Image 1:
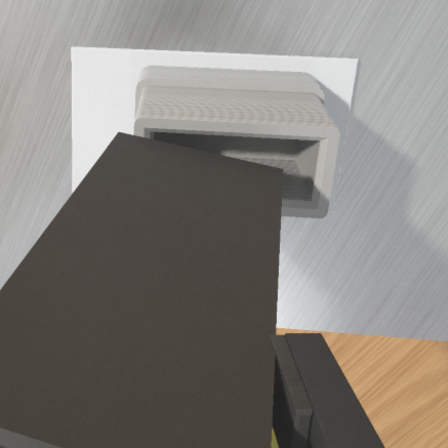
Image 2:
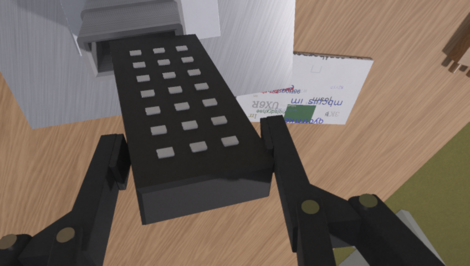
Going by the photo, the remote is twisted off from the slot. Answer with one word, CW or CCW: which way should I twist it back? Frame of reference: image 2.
CCW

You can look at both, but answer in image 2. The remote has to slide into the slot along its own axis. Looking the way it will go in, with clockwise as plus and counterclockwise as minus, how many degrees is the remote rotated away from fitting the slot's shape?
+7°

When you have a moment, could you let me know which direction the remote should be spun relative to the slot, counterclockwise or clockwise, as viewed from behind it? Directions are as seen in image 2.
Counterclockwise

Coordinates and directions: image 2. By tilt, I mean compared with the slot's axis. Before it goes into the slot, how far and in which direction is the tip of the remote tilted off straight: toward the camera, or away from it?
2° away from the camera

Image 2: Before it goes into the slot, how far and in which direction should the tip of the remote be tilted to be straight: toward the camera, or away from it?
2° toward the camera

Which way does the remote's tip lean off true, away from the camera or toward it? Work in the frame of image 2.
Away

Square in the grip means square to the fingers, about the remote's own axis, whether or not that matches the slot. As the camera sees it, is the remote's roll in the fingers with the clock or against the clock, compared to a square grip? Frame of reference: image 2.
with the clock

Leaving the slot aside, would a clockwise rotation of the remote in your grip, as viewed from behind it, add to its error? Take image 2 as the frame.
Yes

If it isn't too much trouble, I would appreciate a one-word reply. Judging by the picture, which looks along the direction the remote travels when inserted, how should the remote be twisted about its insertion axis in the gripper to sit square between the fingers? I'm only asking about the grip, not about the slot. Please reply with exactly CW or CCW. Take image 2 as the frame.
CCW

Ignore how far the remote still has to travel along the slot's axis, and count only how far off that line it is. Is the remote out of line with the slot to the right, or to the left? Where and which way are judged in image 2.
right

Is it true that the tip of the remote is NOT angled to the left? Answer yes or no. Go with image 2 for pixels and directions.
no

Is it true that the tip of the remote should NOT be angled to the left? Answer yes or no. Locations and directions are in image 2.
yes

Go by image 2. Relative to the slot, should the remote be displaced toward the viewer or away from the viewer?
Away from the viewer

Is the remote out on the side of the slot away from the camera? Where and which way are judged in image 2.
No
